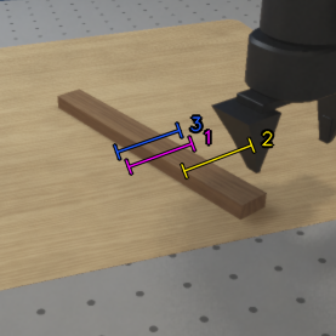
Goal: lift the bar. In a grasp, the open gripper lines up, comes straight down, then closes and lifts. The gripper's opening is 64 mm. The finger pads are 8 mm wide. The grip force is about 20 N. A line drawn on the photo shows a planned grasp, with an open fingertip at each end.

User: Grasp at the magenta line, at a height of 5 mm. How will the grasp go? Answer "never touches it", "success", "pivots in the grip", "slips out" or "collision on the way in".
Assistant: success
